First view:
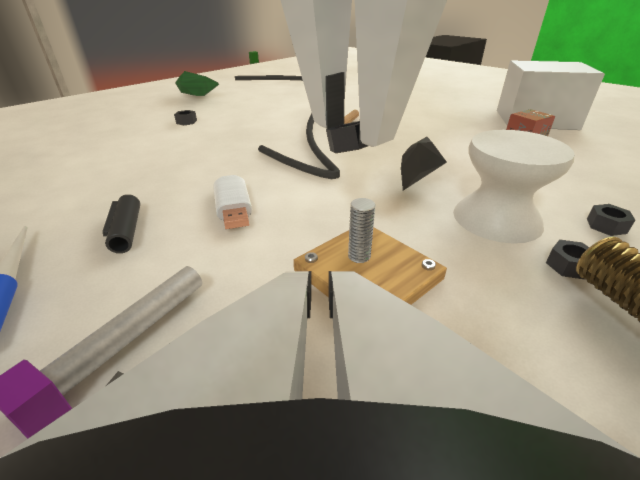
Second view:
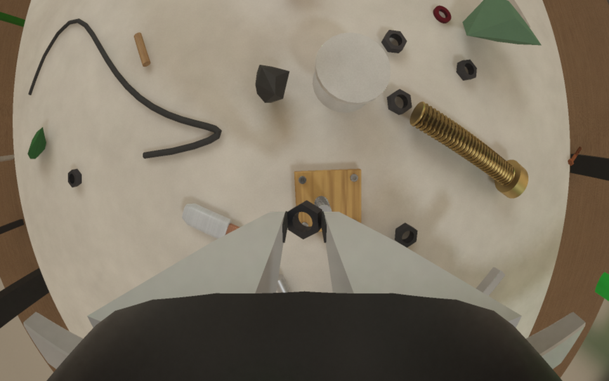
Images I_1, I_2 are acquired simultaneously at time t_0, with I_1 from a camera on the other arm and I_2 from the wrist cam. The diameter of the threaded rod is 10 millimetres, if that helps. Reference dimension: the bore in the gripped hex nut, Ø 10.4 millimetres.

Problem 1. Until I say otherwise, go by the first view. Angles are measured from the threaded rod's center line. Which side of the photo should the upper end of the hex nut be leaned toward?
The right.
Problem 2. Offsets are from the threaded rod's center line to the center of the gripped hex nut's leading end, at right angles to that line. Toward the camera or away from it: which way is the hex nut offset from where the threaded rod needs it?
Away
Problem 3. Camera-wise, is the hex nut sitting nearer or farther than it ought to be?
farther
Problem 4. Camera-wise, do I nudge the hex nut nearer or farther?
nearer
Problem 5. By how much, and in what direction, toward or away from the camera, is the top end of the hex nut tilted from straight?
13° away from the camera
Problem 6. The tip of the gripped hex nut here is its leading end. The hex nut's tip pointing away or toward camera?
toward
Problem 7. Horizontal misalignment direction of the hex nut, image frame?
left
